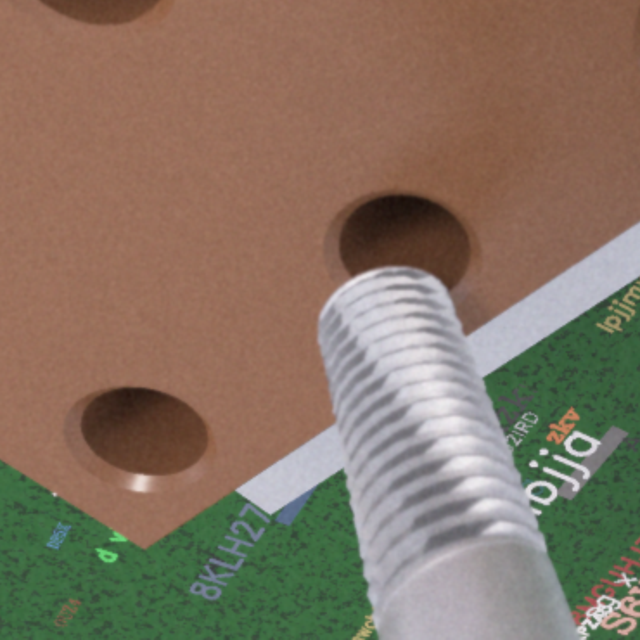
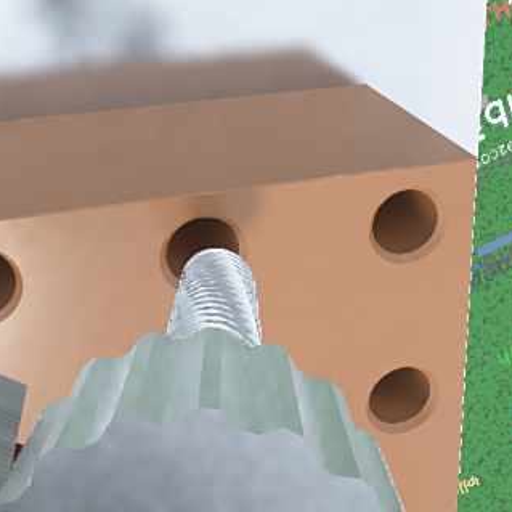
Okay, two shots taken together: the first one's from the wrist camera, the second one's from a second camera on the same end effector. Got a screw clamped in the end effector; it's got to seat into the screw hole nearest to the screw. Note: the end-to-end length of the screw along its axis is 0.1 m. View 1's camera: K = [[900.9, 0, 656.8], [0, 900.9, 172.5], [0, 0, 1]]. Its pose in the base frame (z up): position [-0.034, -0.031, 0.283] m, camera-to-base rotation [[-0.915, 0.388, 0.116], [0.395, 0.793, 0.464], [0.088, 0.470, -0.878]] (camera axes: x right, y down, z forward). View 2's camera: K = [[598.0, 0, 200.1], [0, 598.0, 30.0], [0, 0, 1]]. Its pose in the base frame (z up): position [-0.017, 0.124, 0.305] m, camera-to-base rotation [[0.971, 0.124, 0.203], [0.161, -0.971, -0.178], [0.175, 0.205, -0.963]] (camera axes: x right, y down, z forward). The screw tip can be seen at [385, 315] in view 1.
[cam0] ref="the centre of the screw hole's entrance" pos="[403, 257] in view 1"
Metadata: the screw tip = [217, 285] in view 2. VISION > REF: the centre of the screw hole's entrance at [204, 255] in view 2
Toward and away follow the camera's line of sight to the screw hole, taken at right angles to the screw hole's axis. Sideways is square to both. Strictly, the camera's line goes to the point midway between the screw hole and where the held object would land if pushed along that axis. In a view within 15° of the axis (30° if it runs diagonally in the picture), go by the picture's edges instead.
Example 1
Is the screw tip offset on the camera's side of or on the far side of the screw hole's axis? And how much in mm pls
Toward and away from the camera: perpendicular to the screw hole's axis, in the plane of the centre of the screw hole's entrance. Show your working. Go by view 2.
View 2: leading end at [217, 285], screw hole at [204, 255]
View 1: leading end at [385, 315], screw hole at [403, 257]
Let g be the gap along the axis, d the offset away from view 2's camera, and s the offset to the right in view 2
s ≈ 0.9 mm
In view 2 it looks 8.1 mm out along the axis: 0.56 g + 0.83 d = 8.1
In view 1 it looks 9.1 mm out along the axis: 0.57 g - 0.29 d + 0.77 s = 9.1
Solving: g = 14.7 mm, d = -0.1 mm
Answer: 0.1 mm to the camera's side
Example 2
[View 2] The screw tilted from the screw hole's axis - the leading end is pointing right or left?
right
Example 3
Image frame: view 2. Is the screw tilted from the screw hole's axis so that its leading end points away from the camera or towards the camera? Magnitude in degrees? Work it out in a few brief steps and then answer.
Leading end at [217, 285]
50 mm back along its center line: [210, 387]
If it were straight, that would be at [273, 456]
The difference has a component of 72.6 px towards the camera
At about 4.53 px/mm, that's 72.6 / 4.53 = 16.0 mm
Its rear end leans asin(16.0 / 50) = 19° that way, so its leading end points away from the camera
Answer: 19 degrees away
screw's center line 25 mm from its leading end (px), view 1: [421, 438]
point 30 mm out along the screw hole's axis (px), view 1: [368, 379]
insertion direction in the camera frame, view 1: [-0.09, -0.47, 0.88]
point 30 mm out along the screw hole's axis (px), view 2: [227, 327]
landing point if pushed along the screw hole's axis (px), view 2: [207, 253]
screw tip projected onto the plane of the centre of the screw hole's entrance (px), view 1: [401, 261]
